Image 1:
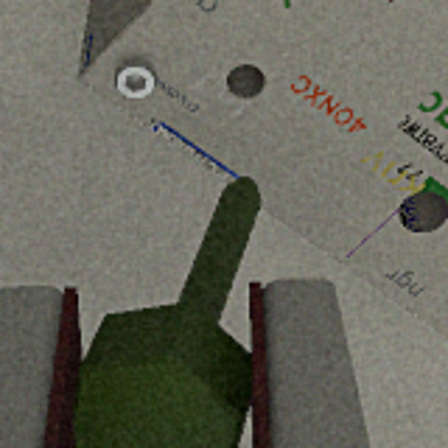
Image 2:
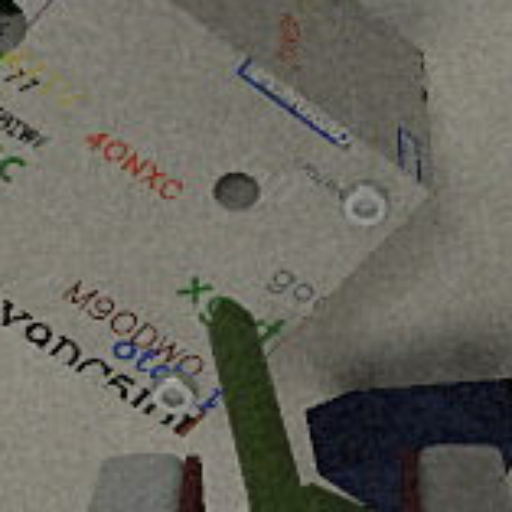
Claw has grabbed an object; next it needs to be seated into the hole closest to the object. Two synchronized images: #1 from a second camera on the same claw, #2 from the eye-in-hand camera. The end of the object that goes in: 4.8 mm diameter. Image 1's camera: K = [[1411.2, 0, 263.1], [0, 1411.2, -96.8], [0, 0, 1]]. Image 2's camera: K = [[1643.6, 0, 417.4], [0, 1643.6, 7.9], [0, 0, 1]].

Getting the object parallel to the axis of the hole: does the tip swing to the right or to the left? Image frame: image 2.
right
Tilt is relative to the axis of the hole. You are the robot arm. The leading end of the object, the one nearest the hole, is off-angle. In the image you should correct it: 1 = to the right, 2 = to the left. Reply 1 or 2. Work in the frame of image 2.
1
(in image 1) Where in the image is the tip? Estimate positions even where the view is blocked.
(246,185)
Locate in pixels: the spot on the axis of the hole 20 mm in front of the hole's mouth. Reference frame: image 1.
(249,172)
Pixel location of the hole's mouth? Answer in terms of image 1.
(245,82)
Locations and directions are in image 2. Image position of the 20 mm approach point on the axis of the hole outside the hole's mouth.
(224,301)
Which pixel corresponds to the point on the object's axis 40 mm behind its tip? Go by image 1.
(155,423)
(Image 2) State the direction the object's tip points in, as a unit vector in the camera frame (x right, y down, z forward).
[-0.26, -0.48, 0.84]
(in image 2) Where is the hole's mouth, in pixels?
(236,192)
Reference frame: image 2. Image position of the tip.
(226,309)
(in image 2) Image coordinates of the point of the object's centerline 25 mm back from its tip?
(274,491)
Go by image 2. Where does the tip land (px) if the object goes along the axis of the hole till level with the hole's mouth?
(240,188)
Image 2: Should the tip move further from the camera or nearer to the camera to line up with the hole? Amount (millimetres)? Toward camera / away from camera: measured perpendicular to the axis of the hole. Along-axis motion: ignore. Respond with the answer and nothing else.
further, 1 mm
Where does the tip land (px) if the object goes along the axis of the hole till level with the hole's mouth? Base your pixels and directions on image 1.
(242,85)
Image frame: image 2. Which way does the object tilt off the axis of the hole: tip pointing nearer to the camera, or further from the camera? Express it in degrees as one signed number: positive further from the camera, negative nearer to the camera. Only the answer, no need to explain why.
-1
